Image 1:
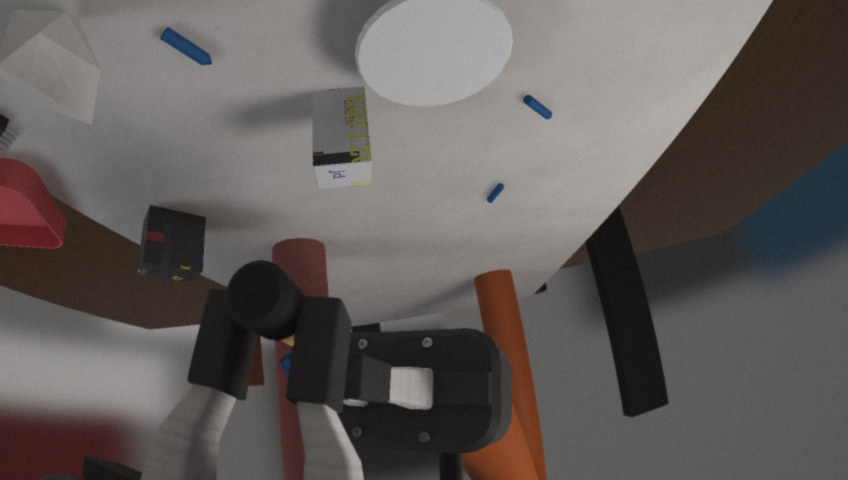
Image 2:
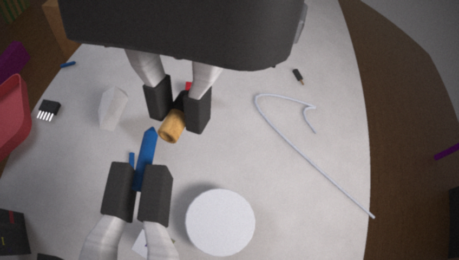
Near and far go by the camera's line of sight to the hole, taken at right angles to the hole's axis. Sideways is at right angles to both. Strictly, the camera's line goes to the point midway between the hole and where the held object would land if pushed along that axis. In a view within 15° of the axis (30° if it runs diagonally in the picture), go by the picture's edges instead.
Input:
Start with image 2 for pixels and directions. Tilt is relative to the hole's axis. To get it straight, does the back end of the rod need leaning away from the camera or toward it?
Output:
Away from the camera
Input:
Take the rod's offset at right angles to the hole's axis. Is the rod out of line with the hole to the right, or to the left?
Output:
left
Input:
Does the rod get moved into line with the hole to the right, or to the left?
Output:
right
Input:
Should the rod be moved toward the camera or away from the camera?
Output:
away from the camera
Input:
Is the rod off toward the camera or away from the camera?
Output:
toward the camera
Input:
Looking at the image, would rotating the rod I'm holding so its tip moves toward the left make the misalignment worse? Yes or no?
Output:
Yes
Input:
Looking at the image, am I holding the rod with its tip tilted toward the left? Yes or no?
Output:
Yes
